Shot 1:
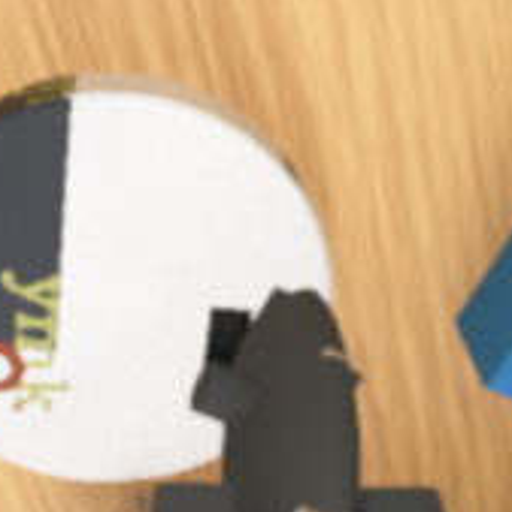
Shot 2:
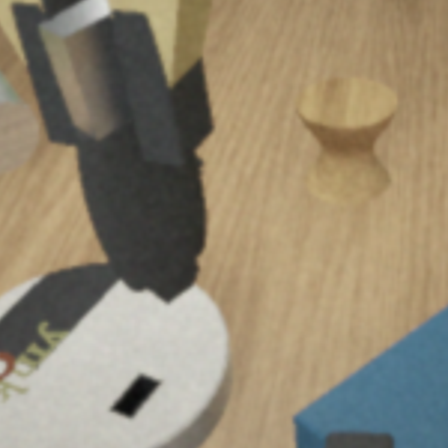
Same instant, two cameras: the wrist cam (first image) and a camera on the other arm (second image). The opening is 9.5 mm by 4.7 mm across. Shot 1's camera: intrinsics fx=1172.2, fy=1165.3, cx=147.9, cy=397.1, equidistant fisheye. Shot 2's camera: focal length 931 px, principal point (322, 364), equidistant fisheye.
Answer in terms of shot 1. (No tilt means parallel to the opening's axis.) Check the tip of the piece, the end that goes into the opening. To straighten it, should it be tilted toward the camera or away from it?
Away from it
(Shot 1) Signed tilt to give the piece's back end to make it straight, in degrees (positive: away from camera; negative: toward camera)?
-4°
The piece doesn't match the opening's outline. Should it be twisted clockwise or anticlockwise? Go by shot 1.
anticlockwise
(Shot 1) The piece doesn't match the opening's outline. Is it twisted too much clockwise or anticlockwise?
clockwise
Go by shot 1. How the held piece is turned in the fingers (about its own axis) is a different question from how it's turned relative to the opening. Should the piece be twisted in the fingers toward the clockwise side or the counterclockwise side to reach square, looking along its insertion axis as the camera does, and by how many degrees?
the counterclockwise side, 23 degrees
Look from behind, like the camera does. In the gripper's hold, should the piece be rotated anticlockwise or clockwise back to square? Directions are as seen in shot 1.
It should be rotated anticlockwise by 23 degrees.
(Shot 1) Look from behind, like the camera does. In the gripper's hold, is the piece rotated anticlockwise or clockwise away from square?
It's rotated clockwise by 23 degrees.
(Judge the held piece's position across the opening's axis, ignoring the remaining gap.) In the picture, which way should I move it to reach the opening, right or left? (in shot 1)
left
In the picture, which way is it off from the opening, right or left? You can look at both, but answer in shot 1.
right
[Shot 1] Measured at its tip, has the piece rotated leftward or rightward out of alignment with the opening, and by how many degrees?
Rightward, 4°
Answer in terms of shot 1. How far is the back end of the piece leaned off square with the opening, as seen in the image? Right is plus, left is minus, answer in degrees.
-4°
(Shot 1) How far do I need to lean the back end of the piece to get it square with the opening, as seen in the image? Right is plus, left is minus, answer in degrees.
4°
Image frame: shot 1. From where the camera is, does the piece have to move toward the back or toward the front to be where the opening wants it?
back
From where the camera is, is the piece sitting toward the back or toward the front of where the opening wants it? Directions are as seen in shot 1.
front
